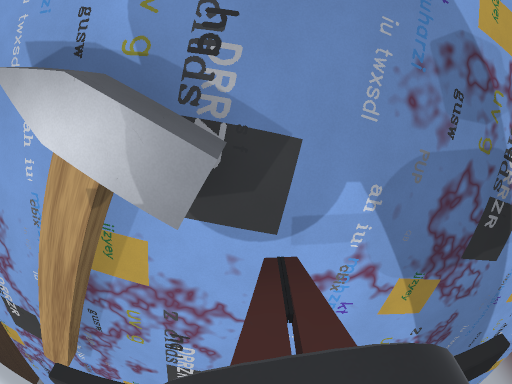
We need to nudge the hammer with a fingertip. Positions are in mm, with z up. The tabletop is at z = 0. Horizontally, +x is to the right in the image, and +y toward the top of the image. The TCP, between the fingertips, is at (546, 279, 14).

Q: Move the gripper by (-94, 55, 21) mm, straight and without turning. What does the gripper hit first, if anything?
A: The hammer
